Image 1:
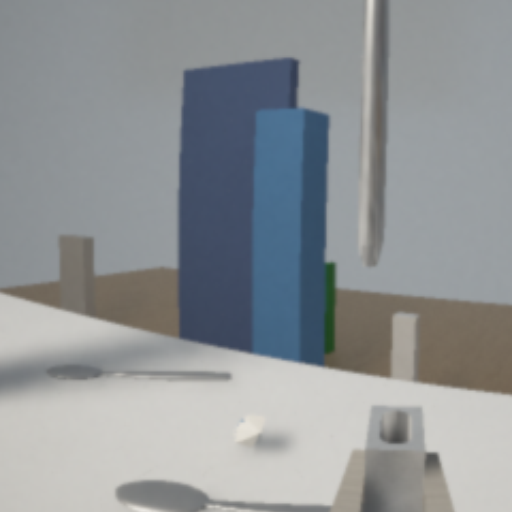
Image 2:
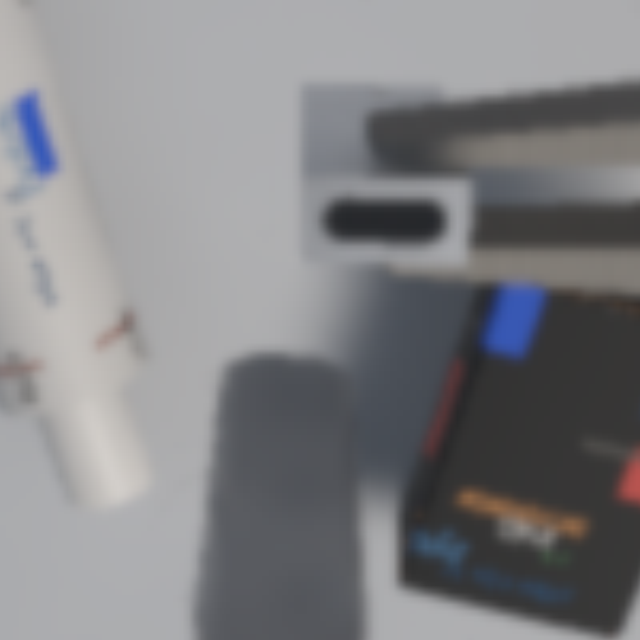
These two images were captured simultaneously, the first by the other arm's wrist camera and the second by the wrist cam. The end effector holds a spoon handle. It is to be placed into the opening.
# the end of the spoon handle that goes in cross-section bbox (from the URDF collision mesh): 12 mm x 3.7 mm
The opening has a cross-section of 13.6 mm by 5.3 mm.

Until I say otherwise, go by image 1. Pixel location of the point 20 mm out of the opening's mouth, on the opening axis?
[399, 315]
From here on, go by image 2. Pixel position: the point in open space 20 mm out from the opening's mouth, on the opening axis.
[393, 286]
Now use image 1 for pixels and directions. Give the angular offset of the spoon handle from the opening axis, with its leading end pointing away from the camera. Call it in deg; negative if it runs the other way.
0
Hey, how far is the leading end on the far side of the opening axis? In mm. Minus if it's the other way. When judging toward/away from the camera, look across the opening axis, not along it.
10.0
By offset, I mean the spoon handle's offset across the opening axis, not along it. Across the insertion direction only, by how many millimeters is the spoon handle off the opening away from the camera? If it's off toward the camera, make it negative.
+10.0 mm
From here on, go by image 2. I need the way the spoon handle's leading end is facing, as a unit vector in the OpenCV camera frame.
[0.03, -0.19, 0.98]
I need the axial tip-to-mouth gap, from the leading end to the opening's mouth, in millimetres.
26.7 mm
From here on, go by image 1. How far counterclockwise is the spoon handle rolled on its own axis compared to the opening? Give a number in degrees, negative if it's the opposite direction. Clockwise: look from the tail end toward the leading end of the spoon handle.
-4
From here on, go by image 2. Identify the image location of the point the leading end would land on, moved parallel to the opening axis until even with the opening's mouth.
[290, 267]
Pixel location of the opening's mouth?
[384, 221]
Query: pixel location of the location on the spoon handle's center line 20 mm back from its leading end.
[285, 458]
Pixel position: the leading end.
[287, 364]
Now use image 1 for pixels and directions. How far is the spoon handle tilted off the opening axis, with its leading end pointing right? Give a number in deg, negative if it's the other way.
0
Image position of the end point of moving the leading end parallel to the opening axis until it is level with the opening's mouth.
[368, 403]
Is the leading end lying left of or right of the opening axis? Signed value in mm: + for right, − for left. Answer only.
-5.1
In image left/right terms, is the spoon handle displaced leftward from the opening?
Yes
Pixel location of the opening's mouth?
[396, 426]
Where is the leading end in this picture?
[370, 263]
